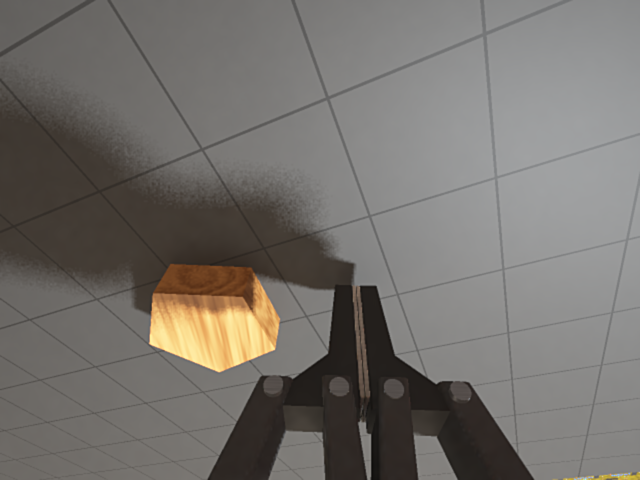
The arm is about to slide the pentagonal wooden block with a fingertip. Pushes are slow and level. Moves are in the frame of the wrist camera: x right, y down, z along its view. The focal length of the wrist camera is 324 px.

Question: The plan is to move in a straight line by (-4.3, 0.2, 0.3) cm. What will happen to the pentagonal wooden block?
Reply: It slides, and turns counterclockwise by about 15° (seen from above).
